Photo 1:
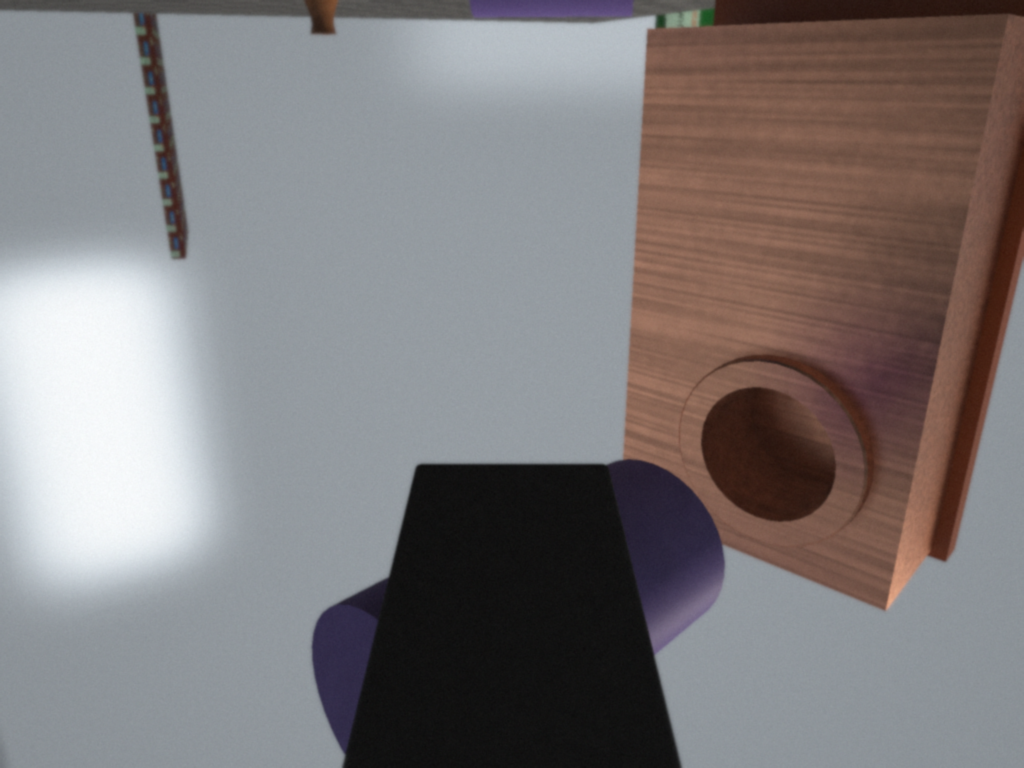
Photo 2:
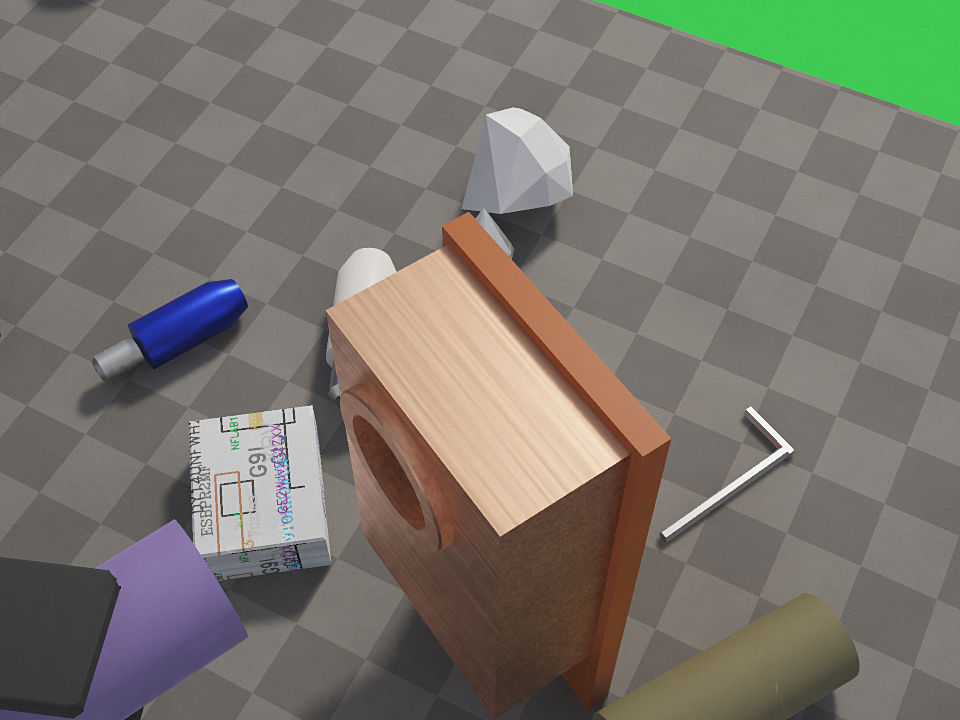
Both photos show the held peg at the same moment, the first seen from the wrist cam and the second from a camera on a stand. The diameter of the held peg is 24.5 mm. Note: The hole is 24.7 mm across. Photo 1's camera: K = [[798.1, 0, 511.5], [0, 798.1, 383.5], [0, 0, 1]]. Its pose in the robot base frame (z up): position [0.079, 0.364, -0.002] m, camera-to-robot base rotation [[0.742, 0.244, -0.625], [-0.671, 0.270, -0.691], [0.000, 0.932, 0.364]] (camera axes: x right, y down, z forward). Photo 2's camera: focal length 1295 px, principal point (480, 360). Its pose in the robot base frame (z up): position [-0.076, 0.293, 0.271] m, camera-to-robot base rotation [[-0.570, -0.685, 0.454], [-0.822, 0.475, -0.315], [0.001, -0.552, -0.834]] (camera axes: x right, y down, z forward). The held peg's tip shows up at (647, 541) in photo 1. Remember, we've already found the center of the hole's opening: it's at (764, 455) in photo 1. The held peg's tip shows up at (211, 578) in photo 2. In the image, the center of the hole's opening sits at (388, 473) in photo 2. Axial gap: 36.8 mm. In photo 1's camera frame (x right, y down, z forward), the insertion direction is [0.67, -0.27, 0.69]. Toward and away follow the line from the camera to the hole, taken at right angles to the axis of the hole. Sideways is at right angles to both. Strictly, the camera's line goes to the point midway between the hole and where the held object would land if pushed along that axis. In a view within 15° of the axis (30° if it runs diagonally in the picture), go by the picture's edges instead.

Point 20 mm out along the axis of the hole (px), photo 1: (706, 497)
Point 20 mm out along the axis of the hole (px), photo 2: (294, 529)
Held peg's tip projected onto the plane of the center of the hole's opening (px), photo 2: (388, 473)
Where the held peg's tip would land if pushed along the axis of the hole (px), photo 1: (764, 455)
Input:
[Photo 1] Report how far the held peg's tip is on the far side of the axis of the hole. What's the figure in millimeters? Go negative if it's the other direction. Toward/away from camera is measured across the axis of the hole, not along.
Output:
0
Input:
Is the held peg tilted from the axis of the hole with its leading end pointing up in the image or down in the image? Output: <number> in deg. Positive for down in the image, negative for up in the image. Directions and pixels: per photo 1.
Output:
2
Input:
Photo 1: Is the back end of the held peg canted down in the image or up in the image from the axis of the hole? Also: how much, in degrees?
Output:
Up, 2°
